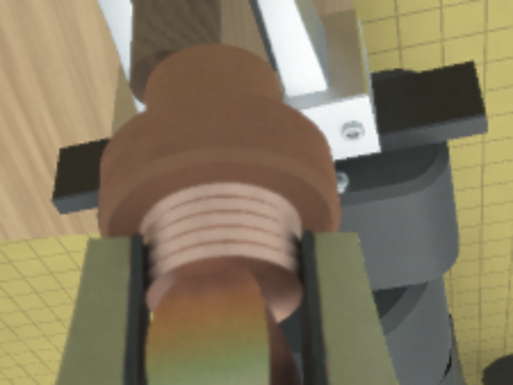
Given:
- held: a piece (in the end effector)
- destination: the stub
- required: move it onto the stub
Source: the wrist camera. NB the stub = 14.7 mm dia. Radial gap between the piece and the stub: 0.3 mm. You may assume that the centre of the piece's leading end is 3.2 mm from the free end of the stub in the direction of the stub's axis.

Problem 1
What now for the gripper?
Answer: Swing the piece's back end 3 degrees to the far side, pivoting on its leading end. Shift the piece 0.56 cm left and 0.13 cm to the far side. Then slide it straight on.
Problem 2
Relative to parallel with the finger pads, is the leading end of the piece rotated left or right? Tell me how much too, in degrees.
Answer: Left, 2 degrees
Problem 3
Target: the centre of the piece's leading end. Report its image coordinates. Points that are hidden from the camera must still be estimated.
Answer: (212, 93)
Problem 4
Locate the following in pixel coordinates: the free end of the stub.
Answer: (176, 83)
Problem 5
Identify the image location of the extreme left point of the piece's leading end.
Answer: (145, 94)
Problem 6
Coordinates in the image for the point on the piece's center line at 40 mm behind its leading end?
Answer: (226, 321)
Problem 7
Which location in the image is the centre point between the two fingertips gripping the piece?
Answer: (223, 261)
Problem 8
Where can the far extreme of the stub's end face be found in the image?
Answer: (177, 114)
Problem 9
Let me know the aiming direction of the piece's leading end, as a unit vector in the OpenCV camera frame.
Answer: [-0.06, -0.85, 0.53]
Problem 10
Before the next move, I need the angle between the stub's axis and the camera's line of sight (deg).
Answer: 48 degrees
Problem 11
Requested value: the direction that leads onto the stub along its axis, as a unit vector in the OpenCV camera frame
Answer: [-0.03, -0.88, 0.48]
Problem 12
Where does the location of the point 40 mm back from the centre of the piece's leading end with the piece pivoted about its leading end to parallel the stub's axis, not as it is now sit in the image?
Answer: (216, 329)
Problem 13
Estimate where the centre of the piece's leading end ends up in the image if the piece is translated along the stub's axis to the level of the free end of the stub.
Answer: (211, 78)
